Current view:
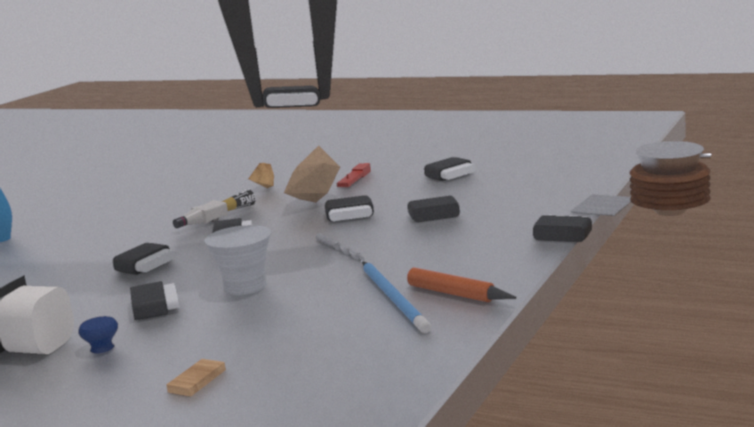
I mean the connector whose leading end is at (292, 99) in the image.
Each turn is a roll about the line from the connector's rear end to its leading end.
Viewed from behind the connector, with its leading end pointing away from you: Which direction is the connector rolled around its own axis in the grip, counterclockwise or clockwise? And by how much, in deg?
counterclockwise, 5°
